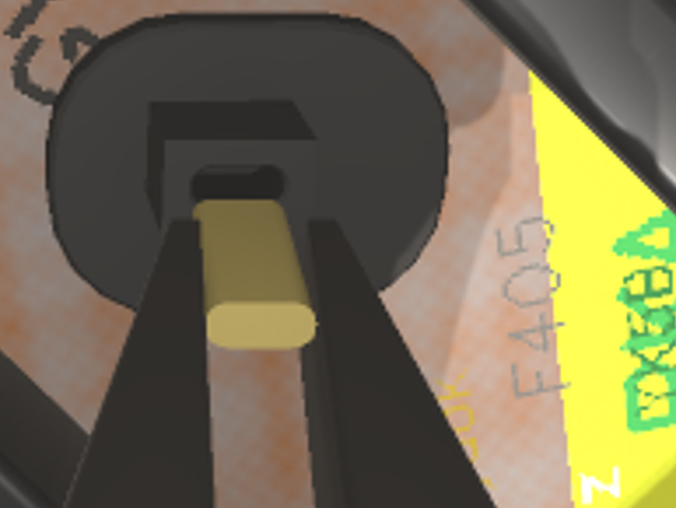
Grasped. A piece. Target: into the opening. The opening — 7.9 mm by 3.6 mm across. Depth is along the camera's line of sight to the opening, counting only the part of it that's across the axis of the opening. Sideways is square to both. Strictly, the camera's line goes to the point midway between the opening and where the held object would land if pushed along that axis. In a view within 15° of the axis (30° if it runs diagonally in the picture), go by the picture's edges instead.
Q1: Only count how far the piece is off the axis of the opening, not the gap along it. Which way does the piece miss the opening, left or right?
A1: left
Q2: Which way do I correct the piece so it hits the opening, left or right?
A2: right
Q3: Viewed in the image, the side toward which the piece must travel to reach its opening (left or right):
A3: Right
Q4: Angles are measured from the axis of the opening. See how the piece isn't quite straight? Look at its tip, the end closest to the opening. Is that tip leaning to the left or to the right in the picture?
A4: Right
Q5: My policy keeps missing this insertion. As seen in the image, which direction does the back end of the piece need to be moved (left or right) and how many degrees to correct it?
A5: Right, 4 degrees
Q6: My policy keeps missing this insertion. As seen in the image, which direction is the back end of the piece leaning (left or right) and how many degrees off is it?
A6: Left, 4 degrees
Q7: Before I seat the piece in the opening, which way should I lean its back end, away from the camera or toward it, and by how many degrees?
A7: Away from the camera, by 7 degrees.
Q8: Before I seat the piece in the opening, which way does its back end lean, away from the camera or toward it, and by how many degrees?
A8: Toward the camera, by 7 degrees.
